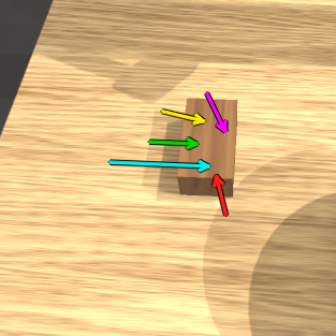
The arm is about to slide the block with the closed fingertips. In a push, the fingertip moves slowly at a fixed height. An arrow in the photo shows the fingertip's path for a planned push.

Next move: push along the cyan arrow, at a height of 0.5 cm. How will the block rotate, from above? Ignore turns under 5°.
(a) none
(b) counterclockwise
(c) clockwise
b

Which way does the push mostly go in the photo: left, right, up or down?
right
